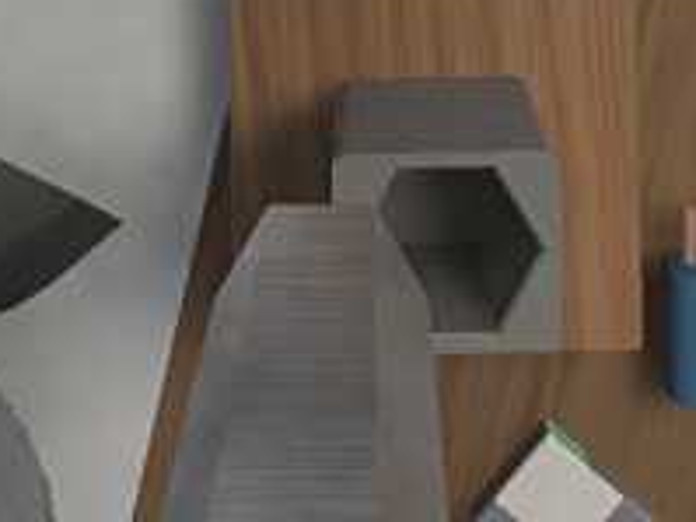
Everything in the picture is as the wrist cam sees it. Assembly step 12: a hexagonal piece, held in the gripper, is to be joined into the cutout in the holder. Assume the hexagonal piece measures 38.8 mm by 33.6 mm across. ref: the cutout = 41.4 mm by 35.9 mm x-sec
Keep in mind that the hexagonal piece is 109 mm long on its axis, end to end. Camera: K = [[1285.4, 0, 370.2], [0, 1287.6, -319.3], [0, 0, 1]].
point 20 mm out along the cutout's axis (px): (452, 296)
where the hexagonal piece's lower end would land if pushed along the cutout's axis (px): (329, 199)
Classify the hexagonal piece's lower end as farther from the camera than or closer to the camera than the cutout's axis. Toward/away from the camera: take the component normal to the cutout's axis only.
closer
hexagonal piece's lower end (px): (321, 297)
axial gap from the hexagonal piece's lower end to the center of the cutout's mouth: 44.4 mm
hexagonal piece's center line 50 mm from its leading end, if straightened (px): (308, 464)
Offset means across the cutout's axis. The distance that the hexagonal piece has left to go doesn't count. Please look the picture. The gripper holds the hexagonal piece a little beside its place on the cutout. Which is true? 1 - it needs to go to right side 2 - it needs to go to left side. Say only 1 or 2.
1
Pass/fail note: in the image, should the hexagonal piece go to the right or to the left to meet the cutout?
To the right
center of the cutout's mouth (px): (446, 252)
